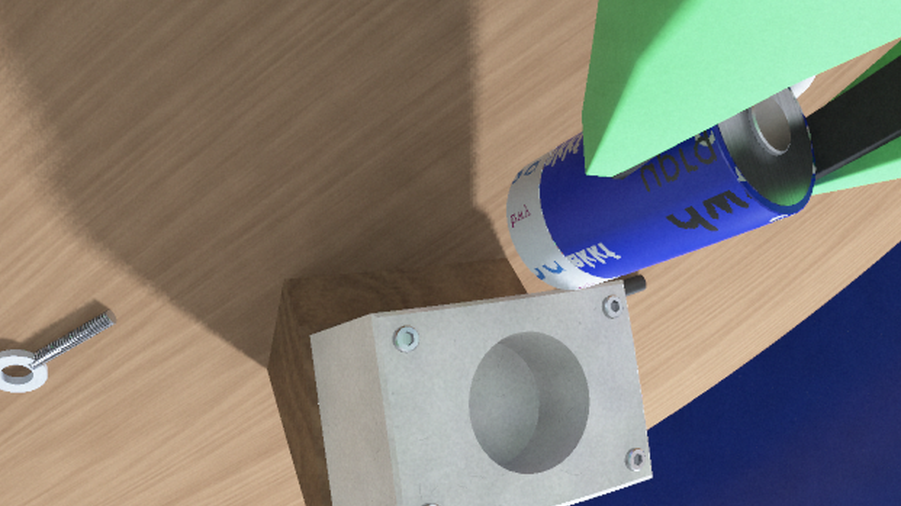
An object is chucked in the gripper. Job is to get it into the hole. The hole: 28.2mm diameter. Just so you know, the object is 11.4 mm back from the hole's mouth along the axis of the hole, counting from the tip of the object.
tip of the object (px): (561, 223)
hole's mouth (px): (532, 402)
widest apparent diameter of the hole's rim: 142 px
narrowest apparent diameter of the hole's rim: 120 px
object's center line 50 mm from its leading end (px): (766, 125)
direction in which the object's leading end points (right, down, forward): [-0.33, 0.30, 0.90]
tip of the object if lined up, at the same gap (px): (565, 400)
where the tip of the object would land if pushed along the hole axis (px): (530, 236)
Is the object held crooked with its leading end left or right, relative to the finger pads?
left
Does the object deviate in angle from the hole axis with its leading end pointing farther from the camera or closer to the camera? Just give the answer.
closer
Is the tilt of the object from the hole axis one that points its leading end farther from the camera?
no
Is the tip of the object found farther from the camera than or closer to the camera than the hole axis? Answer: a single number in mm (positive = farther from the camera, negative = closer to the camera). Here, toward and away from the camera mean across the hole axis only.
+8.2
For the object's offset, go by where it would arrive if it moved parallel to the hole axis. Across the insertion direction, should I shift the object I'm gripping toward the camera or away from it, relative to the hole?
I should shift it toward the camera.
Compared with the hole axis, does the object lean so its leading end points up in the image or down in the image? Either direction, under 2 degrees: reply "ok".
ok
